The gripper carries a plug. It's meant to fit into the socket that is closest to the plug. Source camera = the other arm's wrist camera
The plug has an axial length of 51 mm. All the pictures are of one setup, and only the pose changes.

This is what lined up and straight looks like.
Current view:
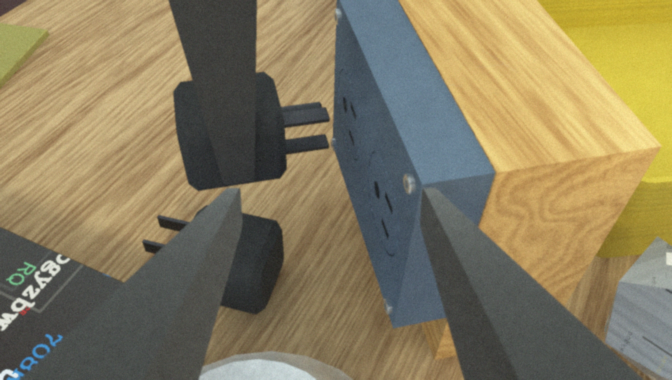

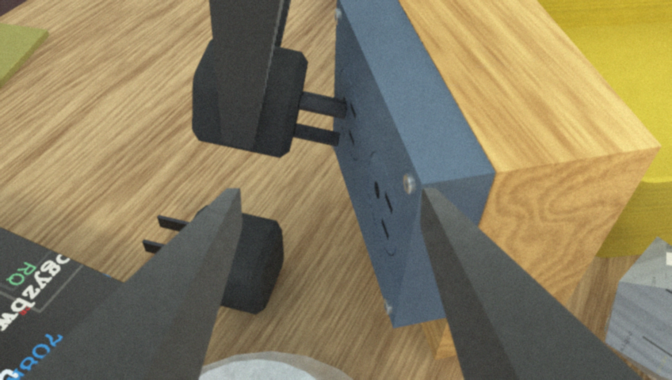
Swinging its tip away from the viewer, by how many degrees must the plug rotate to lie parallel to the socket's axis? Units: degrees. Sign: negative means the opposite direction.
9

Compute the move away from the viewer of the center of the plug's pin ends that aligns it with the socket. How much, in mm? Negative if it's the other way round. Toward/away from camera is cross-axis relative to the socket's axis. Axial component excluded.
5
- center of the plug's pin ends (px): (343,116)

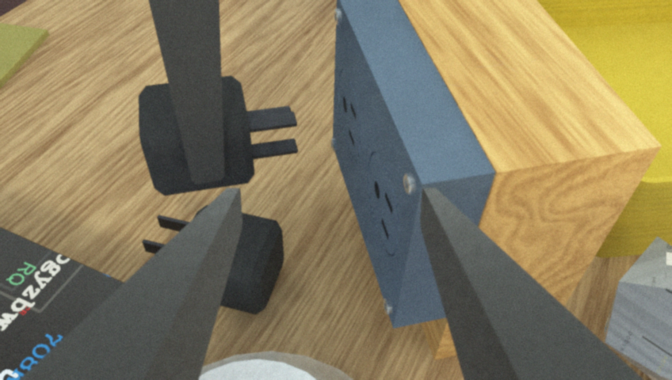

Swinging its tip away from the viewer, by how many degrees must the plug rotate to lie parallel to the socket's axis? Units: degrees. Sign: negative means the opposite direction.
0

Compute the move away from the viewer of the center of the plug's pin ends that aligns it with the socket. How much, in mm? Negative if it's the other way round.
0
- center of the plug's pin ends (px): (293,122)

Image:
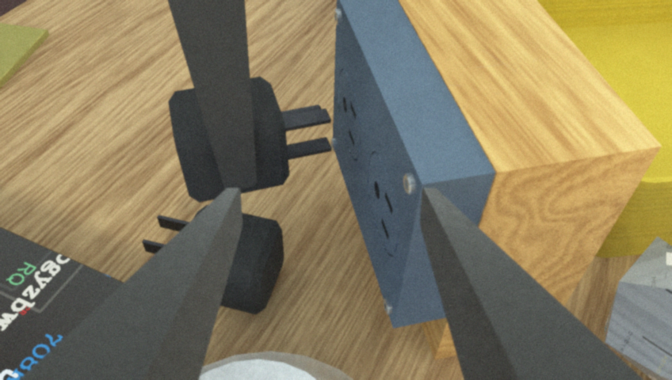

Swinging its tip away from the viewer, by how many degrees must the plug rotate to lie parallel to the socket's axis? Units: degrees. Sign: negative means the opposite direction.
-1

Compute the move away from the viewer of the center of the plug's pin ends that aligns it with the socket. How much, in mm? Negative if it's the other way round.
6
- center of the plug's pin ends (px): (325,120)

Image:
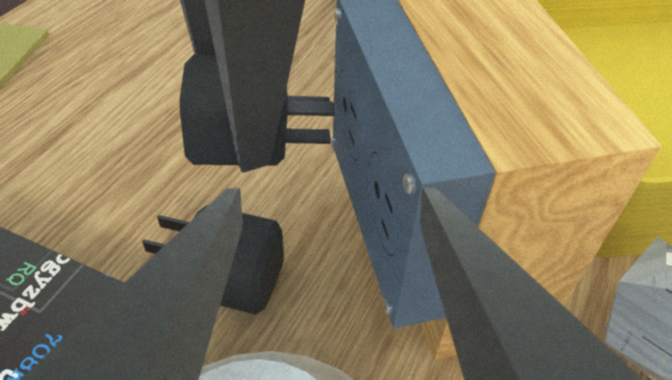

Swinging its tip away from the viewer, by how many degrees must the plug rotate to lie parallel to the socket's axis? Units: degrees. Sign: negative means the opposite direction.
3

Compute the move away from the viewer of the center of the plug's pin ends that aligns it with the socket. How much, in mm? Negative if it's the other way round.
1
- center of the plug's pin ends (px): (330,113)

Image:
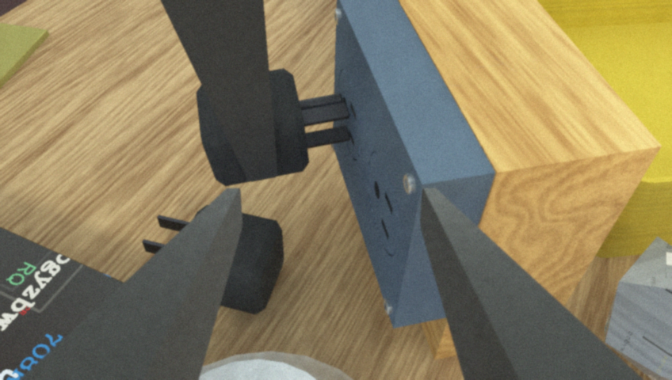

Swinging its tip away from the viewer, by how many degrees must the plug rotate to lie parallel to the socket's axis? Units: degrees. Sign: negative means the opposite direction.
5

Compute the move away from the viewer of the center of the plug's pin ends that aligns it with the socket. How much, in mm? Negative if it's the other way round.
-2
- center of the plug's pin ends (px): (345,111)

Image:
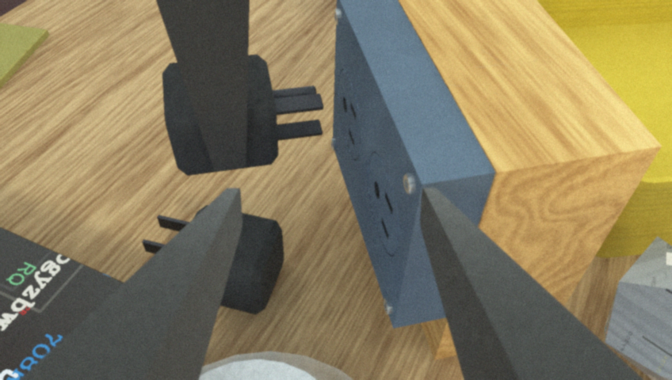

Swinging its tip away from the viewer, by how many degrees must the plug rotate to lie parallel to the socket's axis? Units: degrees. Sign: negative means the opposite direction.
1

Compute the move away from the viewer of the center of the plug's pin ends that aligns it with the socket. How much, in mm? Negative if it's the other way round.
5
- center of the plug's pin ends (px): (318,103)

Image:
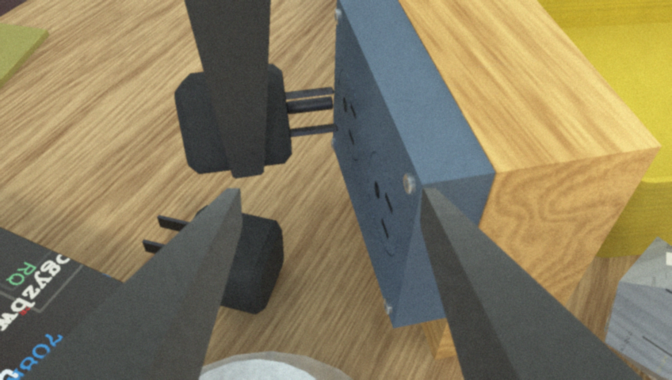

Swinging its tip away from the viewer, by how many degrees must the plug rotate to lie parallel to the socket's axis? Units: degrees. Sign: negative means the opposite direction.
7

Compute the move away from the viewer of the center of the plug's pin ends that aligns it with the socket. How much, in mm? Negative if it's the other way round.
8
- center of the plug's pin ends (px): (333,105)
